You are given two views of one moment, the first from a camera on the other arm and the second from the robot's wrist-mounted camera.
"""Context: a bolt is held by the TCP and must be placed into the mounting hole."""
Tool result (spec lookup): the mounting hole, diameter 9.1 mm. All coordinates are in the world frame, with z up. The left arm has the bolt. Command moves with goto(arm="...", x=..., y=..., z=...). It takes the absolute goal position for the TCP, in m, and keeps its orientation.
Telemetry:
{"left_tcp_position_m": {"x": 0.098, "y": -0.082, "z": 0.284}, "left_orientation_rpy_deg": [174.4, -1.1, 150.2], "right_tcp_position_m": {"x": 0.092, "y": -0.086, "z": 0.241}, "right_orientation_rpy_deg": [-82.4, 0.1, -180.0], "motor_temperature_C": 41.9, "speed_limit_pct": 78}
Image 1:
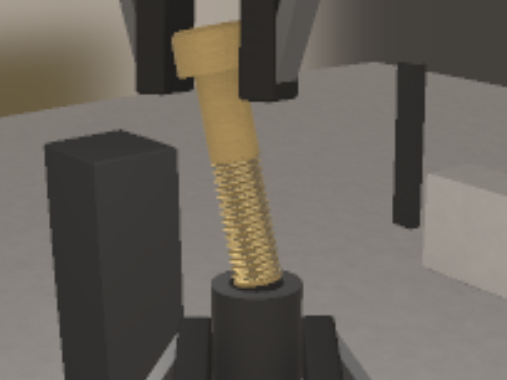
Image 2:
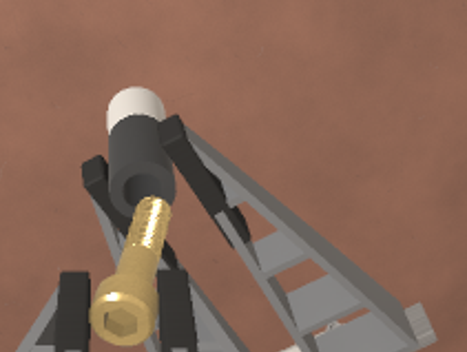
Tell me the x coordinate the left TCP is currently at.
0.098 m
